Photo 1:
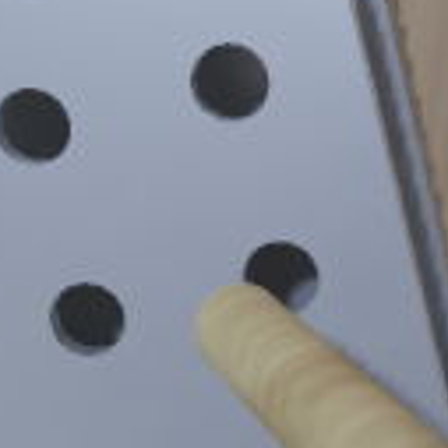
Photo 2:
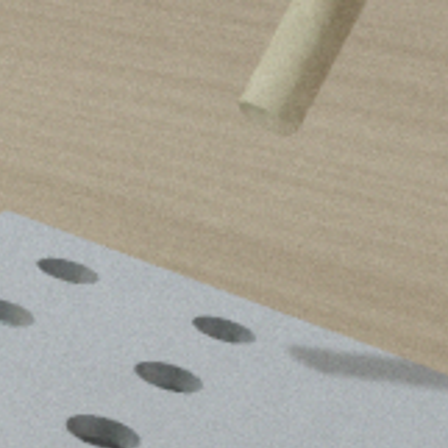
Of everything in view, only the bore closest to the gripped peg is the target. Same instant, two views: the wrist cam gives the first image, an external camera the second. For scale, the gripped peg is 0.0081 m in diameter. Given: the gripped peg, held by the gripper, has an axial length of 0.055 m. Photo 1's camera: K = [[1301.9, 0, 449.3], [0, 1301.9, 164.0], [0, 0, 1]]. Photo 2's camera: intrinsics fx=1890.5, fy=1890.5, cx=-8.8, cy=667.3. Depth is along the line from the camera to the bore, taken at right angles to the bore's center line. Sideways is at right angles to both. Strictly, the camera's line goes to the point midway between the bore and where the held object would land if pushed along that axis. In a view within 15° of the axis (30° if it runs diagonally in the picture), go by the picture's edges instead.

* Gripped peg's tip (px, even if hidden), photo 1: (236, 324)
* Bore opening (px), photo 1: (280, 278)
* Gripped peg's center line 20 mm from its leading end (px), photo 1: (310, 397)
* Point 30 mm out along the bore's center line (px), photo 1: (228, 373)
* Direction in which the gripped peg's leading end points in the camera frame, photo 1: [-0.43, -0.17, 0.89]
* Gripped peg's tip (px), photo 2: (264, 122)
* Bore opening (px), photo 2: (224, 329)
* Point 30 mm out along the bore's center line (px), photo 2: (296, 100)
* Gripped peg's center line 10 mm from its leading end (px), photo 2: (304, 47)
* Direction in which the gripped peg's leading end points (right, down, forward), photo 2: [-0.47, 0.88, 0.11]
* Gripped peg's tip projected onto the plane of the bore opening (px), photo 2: (204, 320)
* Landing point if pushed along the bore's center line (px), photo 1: (280, 250)
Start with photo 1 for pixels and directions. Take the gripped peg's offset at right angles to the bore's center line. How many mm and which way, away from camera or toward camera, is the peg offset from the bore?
3 mm toward the camera.
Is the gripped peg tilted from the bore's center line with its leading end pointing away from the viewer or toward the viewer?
Away
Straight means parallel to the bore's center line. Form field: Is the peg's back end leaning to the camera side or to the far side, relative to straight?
The back end leans 15° to the camera side.
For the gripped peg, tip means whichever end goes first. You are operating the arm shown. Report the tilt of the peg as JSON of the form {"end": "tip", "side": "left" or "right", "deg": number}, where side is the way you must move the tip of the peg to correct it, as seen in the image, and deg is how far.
{"end": "tip", "side": "right", "deg": 23}
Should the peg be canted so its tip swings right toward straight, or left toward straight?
Right
